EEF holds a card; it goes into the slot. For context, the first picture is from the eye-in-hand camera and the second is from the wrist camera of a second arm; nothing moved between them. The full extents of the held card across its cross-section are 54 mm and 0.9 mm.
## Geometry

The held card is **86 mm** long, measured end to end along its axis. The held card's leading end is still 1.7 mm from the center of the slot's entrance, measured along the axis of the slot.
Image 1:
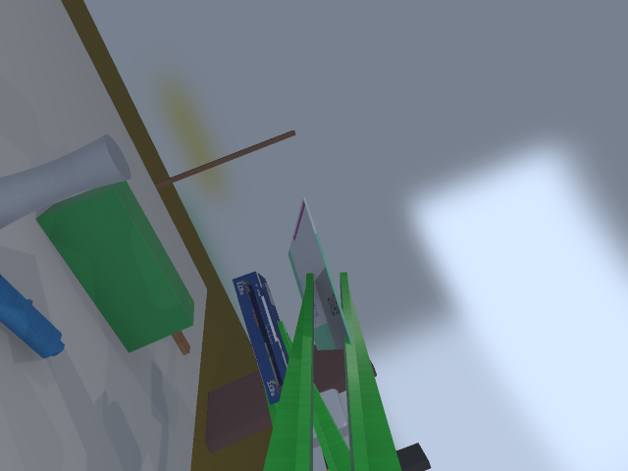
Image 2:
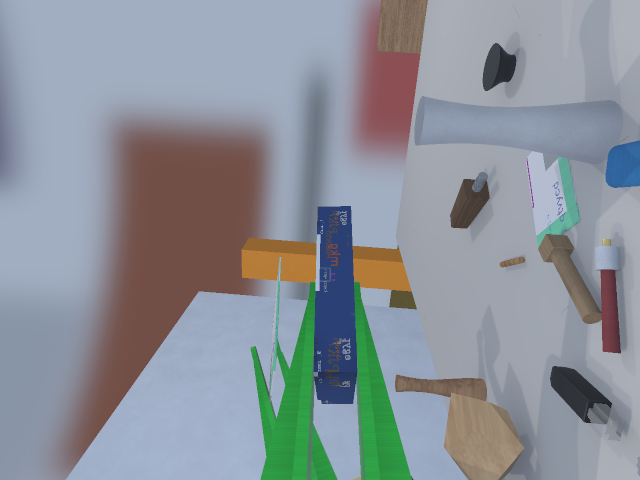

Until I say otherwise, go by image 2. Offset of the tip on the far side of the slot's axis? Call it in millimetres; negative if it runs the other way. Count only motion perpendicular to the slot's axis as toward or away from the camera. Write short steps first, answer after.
Tip at [278, 304], slot at [332, 322]
Gap along the axis ≈ 1.7 mm
Pushed straight in, it lands at [277, 303]
Its miss has a component of 27.4 px further from the camera
Scale that way ≈ 1.98 px/mm
Offset = 27.4 / 1.98 = 13.8 mm
=> 13.8
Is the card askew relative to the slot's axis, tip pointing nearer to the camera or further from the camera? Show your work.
Tip at [278, 304]
50 mm back along its center line: [273, 343]
If it were straight, that would be at [288, 344]
The difference has a component of 2.6 px further from the camera
At about 1.66 px/mm, that's 2.6 / 1.66 = 1.6 mm
Its rear end leans asin(1.6 / 50) = 2° that way, so its tip points nearer to the camera
=> nearer
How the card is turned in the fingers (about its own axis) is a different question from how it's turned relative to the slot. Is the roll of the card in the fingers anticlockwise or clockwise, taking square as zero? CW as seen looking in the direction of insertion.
anticlockwise
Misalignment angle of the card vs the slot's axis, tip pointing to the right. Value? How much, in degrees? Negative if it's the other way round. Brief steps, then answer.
Tip at [278, 304]
50 mm back along its center line: [273, 343]
If it were straight, that would be at [288, 344]
The difference has a component of 14.5 px to the left
At about 1.75 px/mm, that's 14.5 / 1.75 = 8.3 mm
Its rear end leans asin(8.3 / 50) = 10° that way, so its tip points to the right
=> 10
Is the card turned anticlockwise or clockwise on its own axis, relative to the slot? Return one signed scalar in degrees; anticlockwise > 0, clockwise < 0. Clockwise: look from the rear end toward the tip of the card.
-2
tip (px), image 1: [302, 300]
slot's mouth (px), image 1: [264, 333]
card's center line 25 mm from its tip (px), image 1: [307, 294]
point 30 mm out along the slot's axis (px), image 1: [254, 334]
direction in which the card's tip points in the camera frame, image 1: [-0.12, 0.28, 0.95]
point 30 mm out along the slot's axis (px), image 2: [332, 346]
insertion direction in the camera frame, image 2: [-0.03, -0.58, -0.81]
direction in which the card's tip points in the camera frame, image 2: [0.14, -0.57, -0.81]
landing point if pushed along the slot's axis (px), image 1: [303, 301]
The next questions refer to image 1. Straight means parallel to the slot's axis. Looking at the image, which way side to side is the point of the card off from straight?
Left
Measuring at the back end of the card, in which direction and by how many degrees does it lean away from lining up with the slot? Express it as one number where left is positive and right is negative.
-9°
